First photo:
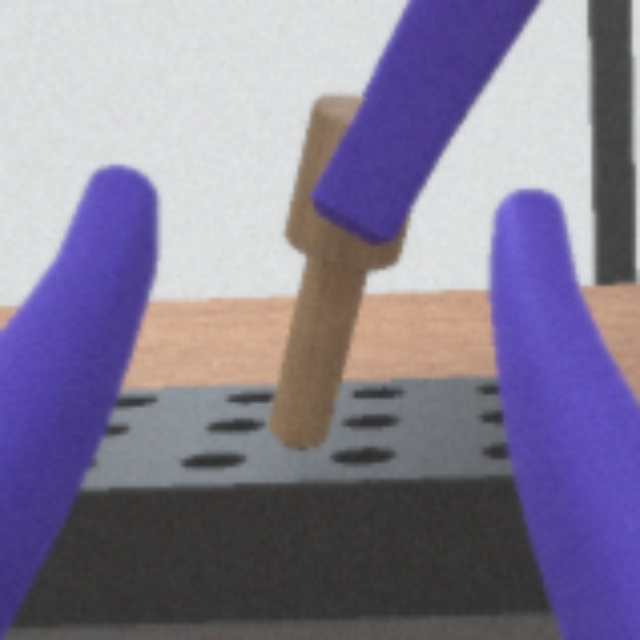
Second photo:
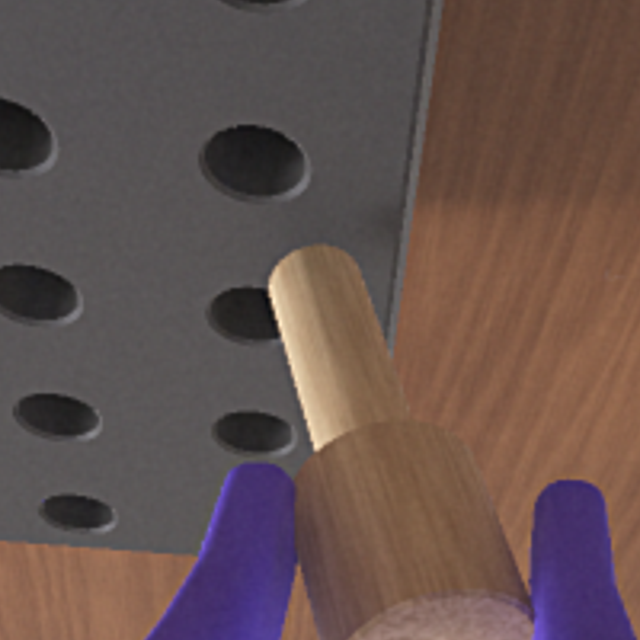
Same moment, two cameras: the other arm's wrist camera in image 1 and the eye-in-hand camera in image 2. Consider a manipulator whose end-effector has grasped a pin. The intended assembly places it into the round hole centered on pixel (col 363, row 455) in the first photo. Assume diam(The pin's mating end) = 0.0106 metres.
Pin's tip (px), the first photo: [295, 439]
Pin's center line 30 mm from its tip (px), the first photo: [332, 284]
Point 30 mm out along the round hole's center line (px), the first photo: [355, 290]
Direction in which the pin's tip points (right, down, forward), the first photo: [-0.23, 0.89, 0.39]
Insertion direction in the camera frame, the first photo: [0.04, 0.99, 0.15]
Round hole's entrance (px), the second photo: [255, 166]
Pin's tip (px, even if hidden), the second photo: [312, 275]
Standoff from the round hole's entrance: 5.1 mm
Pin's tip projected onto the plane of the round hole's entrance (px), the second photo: [315, 240]
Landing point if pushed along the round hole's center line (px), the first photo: [297, 468]

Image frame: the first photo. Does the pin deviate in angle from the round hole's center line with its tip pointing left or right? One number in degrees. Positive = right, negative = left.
-15

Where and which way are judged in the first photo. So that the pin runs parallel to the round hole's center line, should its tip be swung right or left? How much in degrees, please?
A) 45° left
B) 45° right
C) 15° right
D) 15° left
C

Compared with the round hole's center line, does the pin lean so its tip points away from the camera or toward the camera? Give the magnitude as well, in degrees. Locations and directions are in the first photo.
Away, 16°

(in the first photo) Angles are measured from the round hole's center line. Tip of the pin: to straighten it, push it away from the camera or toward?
Toward

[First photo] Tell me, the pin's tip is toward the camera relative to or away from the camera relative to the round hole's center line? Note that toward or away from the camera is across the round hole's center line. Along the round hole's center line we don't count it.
Toward

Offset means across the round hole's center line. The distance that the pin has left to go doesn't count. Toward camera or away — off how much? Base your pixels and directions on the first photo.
5.9 mm toward the camera.
